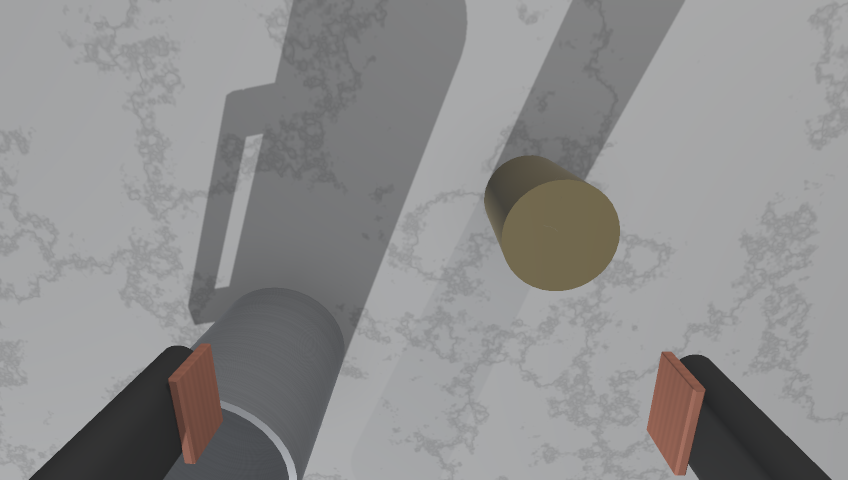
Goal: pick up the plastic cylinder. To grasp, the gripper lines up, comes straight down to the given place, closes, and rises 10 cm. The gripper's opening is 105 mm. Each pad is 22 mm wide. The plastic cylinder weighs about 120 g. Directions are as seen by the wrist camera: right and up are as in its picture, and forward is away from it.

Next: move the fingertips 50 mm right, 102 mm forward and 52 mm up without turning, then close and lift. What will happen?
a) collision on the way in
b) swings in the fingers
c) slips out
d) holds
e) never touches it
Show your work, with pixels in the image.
Open fingertips: (422, 203) and (648, 205)
Their height above the table: 47 mm
Way in: clear.
The fingers overlap it by 26 mm from their tips.
Width at the pads: 48 mm
Once gripped, the pads press on it head-on.
Weight: about 120 g
Center of mass: (541, 214), 8 mm horizontally from the middle of where it's gripped
The pads can hold that.
Answer: d
